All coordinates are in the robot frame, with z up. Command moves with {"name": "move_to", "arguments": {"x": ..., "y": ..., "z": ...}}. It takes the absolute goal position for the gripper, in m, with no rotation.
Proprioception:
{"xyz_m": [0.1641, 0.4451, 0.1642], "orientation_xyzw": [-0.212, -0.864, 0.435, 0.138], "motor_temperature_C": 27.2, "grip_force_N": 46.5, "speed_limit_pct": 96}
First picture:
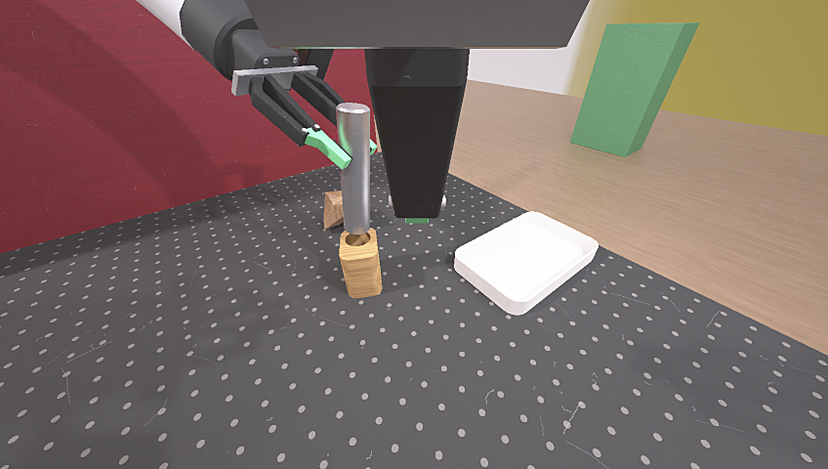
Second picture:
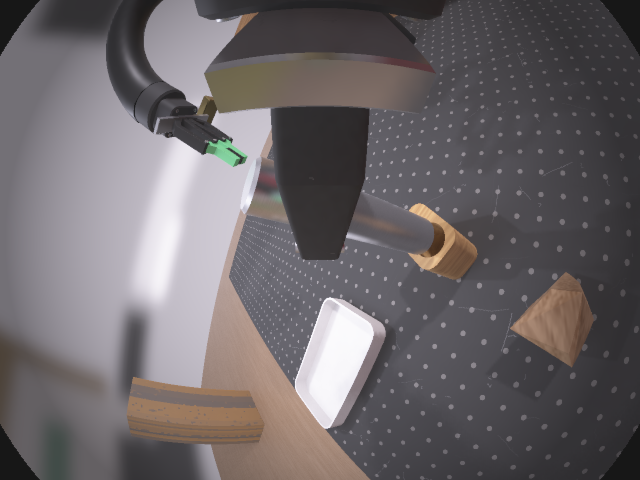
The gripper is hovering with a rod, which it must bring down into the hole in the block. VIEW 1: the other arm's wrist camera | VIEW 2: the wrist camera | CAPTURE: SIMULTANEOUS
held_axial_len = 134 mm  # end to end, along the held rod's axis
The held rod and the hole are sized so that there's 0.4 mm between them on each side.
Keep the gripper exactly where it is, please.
{"name": "move_to", "arguments": {"x": 0.1641, "y": 0.4451, "z": 0.1642}}
